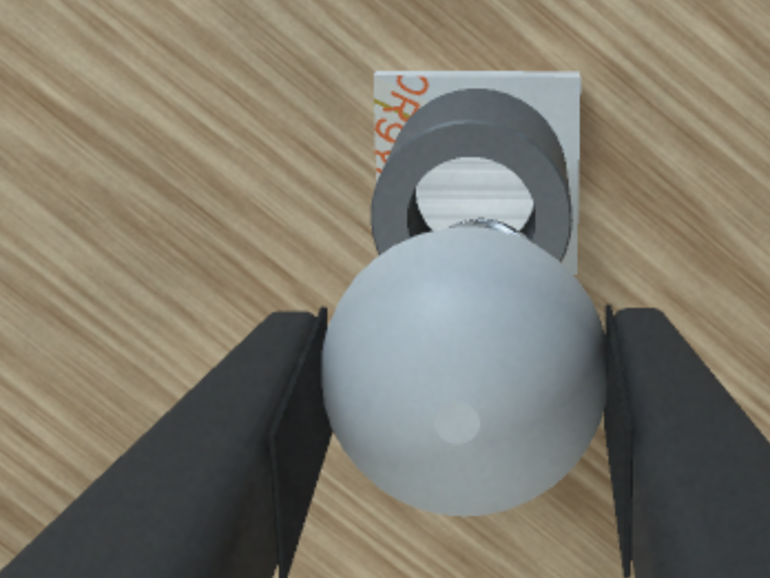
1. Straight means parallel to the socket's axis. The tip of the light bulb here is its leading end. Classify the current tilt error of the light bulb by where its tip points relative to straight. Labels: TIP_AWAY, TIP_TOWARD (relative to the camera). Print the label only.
TIP_AWAY
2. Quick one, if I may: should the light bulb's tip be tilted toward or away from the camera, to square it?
Toward
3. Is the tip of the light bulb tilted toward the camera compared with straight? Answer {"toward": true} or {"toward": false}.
{"toward": false}
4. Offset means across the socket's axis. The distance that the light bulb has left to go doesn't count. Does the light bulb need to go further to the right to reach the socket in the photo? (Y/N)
N
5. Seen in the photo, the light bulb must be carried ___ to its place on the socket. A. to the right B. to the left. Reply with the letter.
B
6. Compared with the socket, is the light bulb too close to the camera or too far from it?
Too far
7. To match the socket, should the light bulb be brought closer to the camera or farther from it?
Closer
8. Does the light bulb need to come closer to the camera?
Yes.
